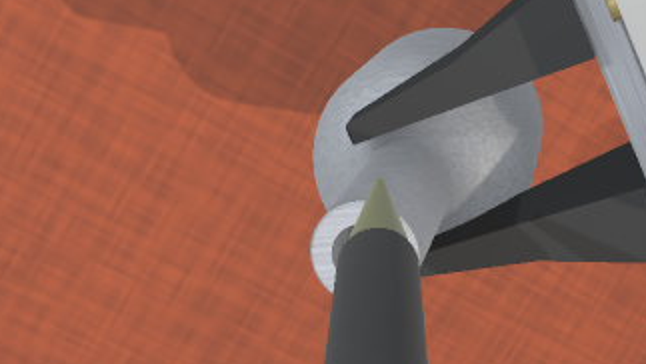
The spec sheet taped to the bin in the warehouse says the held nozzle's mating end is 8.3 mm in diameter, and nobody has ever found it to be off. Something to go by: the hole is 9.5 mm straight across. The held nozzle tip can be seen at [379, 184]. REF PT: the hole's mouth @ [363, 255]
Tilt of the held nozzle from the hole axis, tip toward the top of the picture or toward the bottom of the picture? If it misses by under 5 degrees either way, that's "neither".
neither
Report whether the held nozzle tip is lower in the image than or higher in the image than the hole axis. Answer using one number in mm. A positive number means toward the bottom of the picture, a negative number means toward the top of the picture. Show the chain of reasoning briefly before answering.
Tip at [379, 184], hole at [363, 255]
Gap along the axis ≈ 1.6 mm
Pushed straight in, it lands at [381, 181]
Its miss has a component of 75.6 px toward the top of the picture
Scale that way ≈ 6.71 px/mm
Offset = 75.6 / 6.71 = 11.3 mm
Answer: -11.3
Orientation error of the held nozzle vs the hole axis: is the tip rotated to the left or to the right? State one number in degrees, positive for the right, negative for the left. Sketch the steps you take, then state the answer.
Tip at [379, 184]
50 mm back along its center line: [377, 314]
If it were straight, that would be at [282, 321]
The difference has a component of 92.4 px to the right
At about 9.97 px/mm, that's 92.4 / 9.97 = 9.3 mm
Its back end leans asin(9.3 / 50) = 11° that way, so its tip points to the left
Answer: -11
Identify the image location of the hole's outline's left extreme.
[331, 253]
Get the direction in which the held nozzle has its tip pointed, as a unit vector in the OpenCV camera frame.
[0.00, -0.23, 0.97]
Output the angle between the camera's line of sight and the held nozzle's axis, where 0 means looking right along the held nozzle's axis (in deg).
15 degrees
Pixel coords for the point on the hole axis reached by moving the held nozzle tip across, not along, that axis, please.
[361, 259]
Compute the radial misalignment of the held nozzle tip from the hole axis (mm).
11.6 mm
